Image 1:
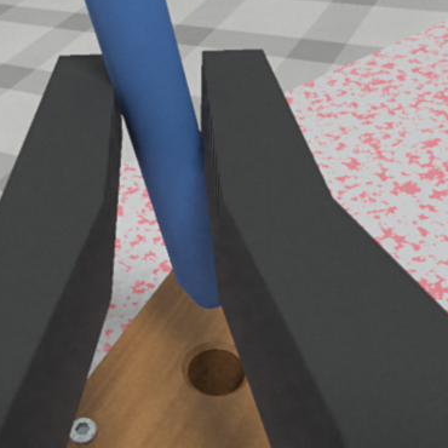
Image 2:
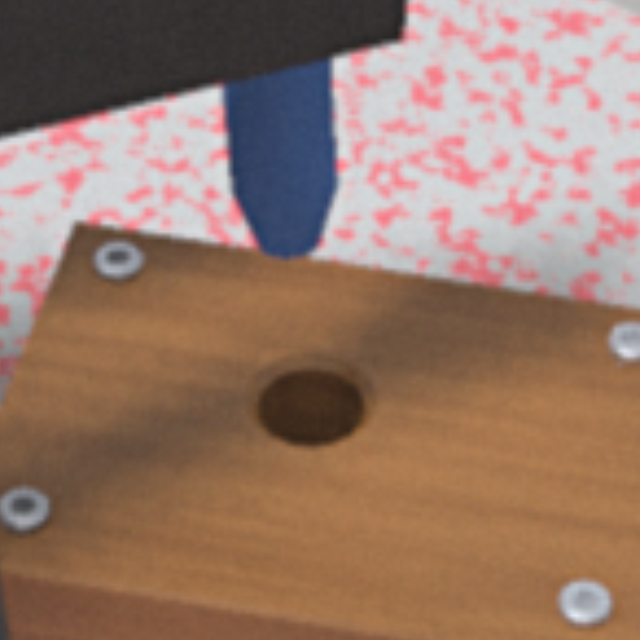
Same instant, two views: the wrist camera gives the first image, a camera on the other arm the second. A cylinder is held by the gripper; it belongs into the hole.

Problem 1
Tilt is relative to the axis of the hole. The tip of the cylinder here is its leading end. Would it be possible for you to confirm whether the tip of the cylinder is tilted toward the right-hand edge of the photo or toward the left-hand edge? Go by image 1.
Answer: It is tilted toward the right-hand edge.

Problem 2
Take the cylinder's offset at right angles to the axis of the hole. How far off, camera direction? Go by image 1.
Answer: 2.0 mm too close to the camera.
